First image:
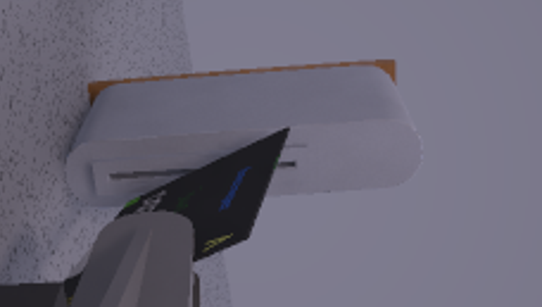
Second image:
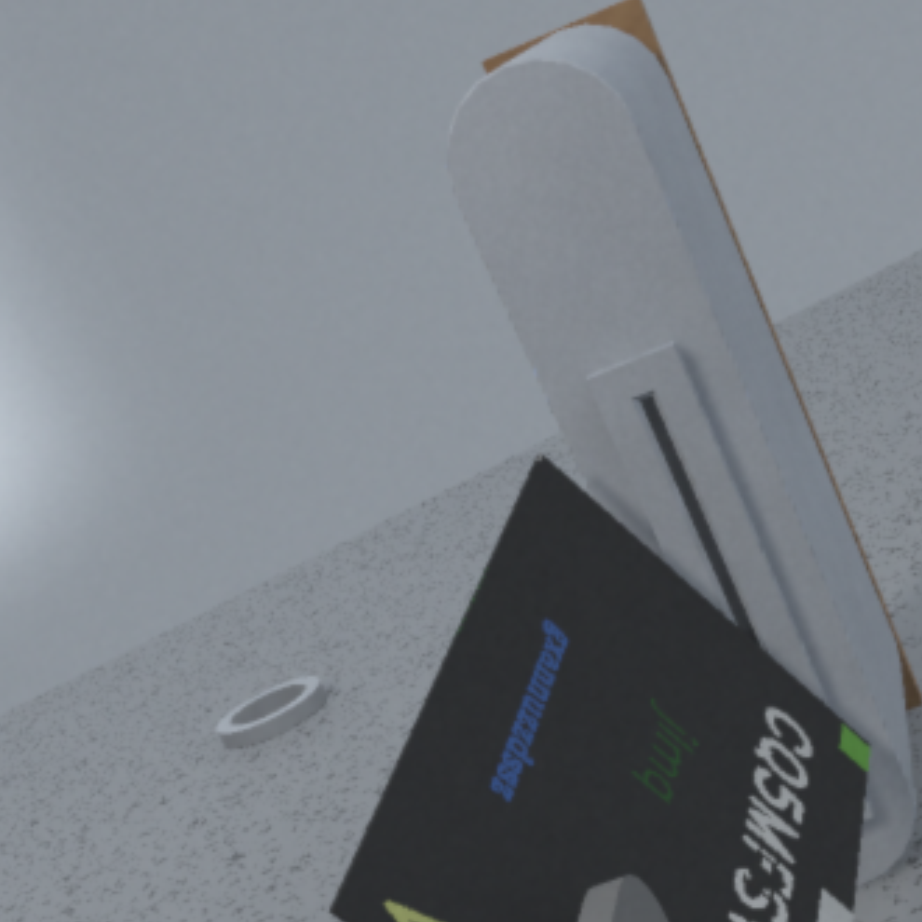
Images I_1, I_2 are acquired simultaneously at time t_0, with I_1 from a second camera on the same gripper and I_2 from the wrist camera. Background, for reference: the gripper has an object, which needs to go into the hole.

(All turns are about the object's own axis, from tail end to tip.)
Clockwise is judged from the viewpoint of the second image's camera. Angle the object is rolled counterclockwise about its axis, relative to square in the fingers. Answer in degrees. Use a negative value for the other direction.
+24
